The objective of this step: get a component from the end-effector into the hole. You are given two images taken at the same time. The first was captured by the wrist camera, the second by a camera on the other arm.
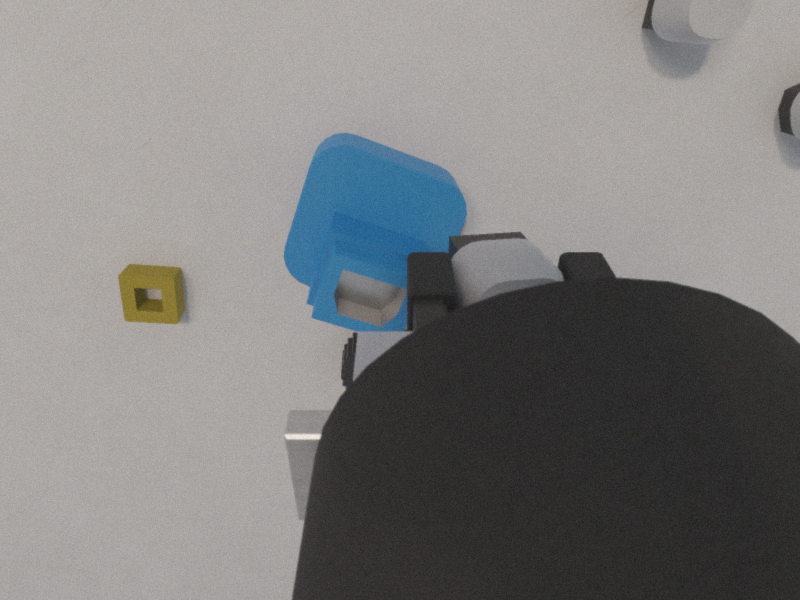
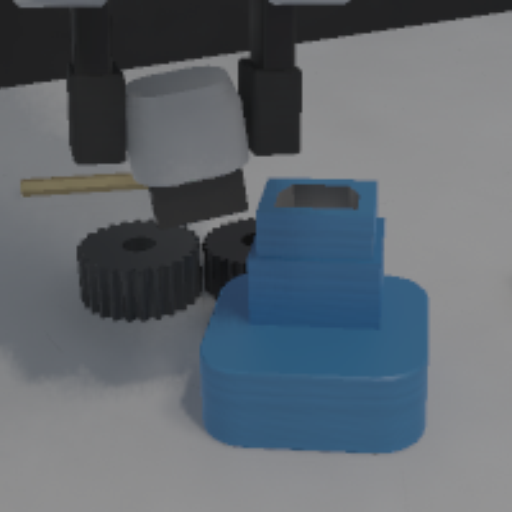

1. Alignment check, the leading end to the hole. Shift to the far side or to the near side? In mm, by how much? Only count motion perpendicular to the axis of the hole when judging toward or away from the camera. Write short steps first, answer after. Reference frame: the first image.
The first image: leading end at (482, 257), hole at (367, 300)
The second image: leading end at (199, 209), hole at (318, 196)
Let g be the gap along the axis, d the offset away from the first image's camera, and s the offset to the right in the first image
s ≈ 34.5 mm
In the first image it looks -11.5 mm out along the axis: 0.47 g + 0.86 d - 0.2 s = -11.5
In the second image it looks -2.7 mm out along the axis: 0.92 g + 0.35 d - 0.18 s = -2.7
Solving: g = 7.4 mm, d = -9.4 mm
Final answer: far side, 9.4 mm

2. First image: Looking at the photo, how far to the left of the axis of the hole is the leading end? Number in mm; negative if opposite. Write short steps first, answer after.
Leading end at (482, 257), hole at (367, 300)
Gap along the axis ≈ 7.4 mm
Pushed straight in, it lands at (477, 247)
Its miss has a component of 119.0 px right
Scale that way ≈ 3.45 px/mm
Offset = 119.0 / 3.45 = 34.5 mm
Final answer: -34.5

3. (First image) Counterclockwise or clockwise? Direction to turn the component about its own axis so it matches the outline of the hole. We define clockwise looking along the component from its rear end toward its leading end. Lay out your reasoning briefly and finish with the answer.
Across its leading end, its midline runs from (447, 260) to (517, 255)
Matched to the hole, that would run from (450, 248) to (513, 266)
So it's rolled about 21° counterclockwise
Final answer: clockwise

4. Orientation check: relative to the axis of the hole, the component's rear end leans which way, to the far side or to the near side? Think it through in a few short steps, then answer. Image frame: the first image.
Leading end at (482, 257)
10 mm back along its center line: (494, 274)
If it were straight, that would be at (490, 273)
The difference has a component of 2.0 px to the far side
At about 3.47 px/mm, that's 2.0 / 3.47 = 0.6 mm
Its rear end leans asin(0.6 / 10) = 3° that way, so its leading end points to the near side
Final answer: far side

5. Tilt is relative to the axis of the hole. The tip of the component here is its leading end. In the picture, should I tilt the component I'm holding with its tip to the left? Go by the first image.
No

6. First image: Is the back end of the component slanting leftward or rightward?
It slants rightward.
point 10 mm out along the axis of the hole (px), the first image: (367, 317)
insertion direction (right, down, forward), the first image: [-0.06, -0.47, 0.88]
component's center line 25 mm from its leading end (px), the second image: (179, 101)
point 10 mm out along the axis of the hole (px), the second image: (318, 157)
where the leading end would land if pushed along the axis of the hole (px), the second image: (200, 239)

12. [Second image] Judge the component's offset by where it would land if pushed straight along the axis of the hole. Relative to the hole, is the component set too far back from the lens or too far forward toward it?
Too far forward toward the lens, 22.5 mm.

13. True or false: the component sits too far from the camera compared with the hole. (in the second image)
False

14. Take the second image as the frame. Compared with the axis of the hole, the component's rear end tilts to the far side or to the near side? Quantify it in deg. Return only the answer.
far side, 1°

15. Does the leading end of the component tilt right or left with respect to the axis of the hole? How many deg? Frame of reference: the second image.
right, 7°

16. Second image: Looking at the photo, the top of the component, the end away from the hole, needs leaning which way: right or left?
right
